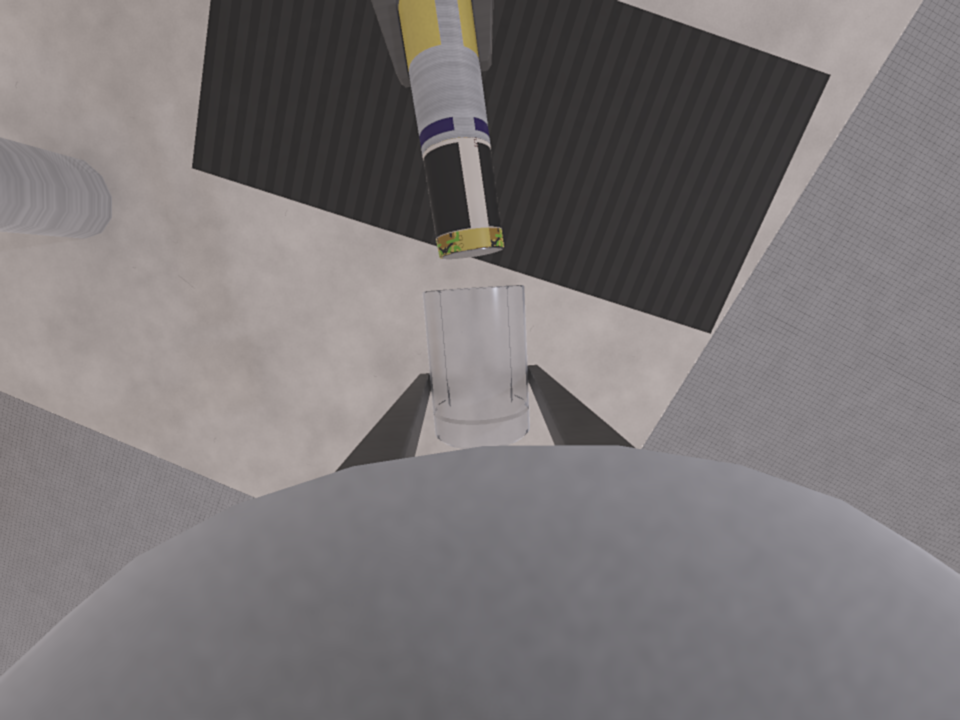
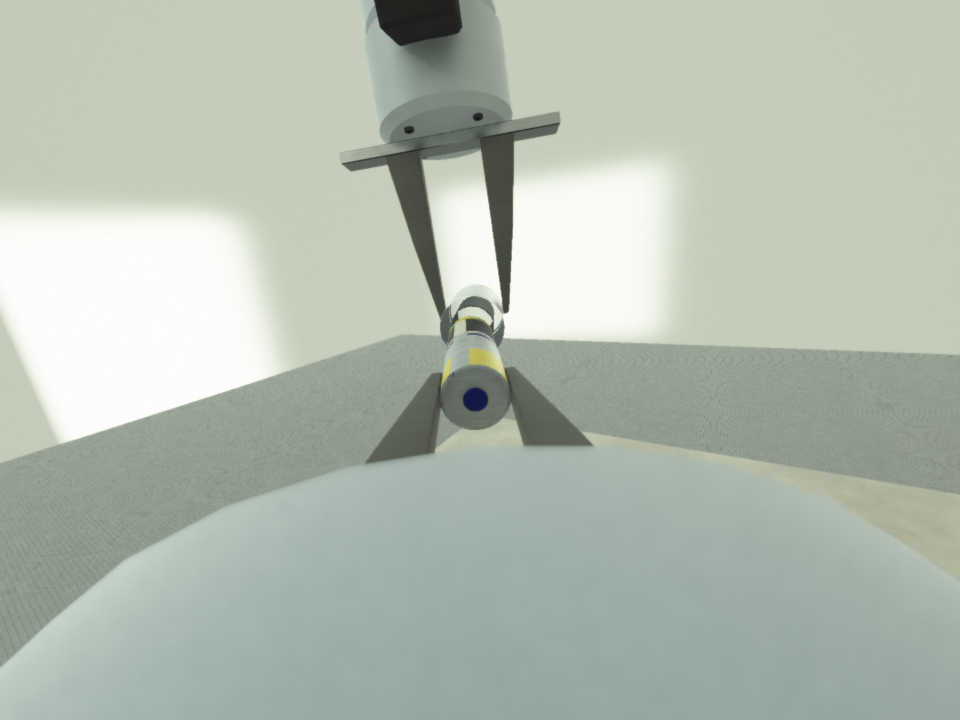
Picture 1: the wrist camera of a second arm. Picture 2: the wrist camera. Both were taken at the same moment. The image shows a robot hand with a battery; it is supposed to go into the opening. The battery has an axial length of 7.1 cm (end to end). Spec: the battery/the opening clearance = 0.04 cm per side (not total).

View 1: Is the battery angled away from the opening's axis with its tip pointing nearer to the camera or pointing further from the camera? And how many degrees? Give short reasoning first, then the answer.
Tip at (471, 253)
50 mm back along its center line: (446, 82)
If it were straight, that would be at (460, 79)
The difference has a component of 0.6 px further from the camera
At about 1.94 px/mm, that's 0.6 / 1.94 = 0.3 mm
Its tail end leans asin(0.3 / 50) = 0° that way
=> 0 deg

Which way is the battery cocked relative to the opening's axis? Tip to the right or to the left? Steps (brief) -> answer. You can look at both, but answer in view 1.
Tip at (471, 253)
50 mm back along its center line: (446, 82)
If it were straight, that would be at (460, 79)
The difference has a component of 14.3 px to the left
At about 3.36 px/mm, that's 14.3 / 3.36 = 4.3 mm
Its tail end leans asin(4.3 / 50) = 5° that way, so its tip points to the right
=> right

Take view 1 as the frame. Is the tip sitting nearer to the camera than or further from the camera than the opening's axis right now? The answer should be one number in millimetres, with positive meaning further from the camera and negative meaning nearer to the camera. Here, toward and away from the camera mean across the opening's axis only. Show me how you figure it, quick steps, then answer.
View 1: tip at (471, 253), opening at (473, 288)
View 2: tip at (470, 337), opening at (472, 328)
Let g be the gap along the axis, d the offset away from view 1's camera, and s the offset to the right in view 1
s ≈ 0.2 mm
In view 1 it looks 10.9 mm out along the axis: 1.0 g - 0.01 d = 10.9
In view 2 it looks 4.3 mm out along the axis: 0.24 g + 0.89 d + 0.39 s = 4.3
Solving: g = 10.9 mm, d = 1.8 mm
=> 1.8
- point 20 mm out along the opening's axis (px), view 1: (469, 223)
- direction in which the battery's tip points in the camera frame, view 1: [0.15, 0.97, 0.17]
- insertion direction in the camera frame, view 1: [0.06, 0.98, 0.18]
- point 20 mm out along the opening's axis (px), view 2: (469, 339)
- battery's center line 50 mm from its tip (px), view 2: (473, 374)
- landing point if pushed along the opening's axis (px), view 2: (472, 332)
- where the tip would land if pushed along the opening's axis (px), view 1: (473, 288)
